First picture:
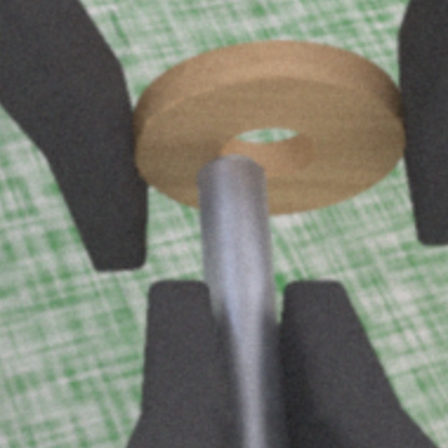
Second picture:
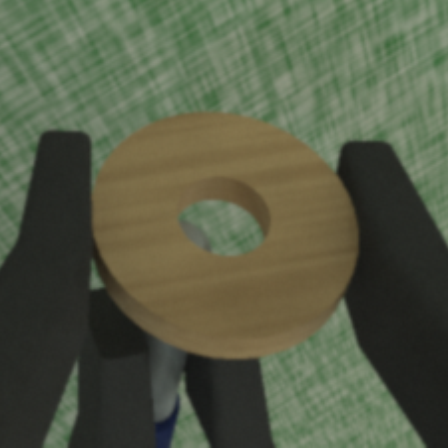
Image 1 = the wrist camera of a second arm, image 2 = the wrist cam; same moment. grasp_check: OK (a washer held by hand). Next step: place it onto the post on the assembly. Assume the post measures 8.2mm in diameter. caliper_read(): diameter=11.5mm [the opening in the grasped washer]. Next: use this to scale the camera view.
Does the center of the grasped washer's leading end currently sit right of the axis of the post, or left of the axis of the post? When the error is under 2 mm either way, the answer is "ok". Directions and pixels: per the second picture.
right
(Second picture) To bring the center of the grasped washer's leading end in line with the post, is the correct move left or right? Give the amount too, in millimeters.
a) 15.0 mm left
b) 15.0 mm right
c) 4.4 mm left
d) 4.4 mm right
c
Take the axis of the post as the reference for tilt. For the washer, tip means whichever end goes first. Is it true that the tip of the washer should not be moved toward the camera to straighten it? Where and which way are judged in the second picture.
Yes
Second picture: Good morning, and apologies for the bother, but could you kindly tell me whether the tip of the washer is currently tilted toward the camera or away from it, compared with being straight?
Toward
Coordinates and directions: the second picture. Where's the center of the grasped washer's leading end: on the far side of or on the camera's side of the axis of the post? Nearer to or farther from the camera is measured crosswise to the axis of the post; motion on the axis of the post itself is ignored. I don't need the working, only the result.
far side
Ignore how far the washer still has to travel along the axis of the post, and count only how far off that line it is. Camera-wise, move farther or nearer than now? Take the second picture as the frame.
Nearer
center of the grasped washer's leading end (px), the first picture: (268, 153)
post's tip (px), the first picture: (230, 165)
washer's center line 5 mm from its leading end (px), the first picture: (265, 118)
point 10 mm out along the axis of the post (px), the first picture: (224, 93)
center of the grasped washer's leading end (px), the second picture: (218, 237)
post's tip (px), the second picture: (180, 243)
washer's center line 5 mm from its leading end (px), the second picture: (223, 215)
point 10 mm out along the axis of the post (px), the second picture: (188, 202)
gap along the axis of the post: 1.2 mm
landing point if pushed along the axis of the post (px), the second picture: (217, 242)
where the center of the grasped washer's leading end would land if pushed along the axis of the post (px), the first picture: (269, 163)
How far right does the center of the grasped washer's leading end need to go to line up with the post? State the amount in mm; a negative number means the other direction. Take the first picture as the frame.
-4.6
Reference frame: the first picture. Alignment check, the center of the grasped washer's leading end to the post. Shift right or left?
left
